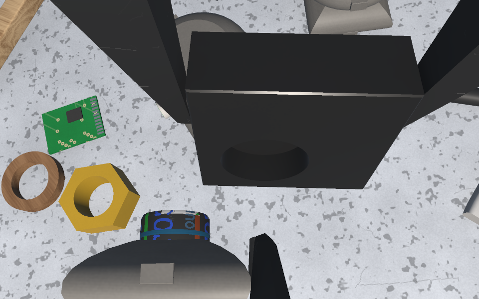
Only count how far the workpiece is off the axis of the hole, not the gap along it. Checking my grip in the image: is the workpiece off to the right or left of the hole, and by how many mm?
Left, 23.6 mm
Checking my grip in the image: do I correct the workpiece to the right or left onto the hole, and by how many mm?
Right, 23.6 mm
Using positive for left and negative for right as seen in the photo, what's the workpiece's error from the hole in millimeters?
+23.6 mm
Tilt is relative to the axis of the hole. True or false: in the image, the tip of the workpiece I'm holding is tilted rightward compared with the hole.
False
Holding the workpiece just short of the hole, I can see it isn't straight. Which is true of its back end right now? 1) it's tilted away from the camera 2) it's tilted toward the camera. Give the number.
1
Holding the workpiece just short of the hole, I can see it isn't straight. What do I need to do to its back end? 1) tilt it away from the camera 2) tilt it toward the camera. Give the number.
2
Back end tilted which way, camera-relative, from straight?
Away from the camera.
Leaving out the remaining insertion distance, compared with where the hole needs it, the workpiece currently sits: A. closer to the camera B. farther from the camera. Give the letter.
B
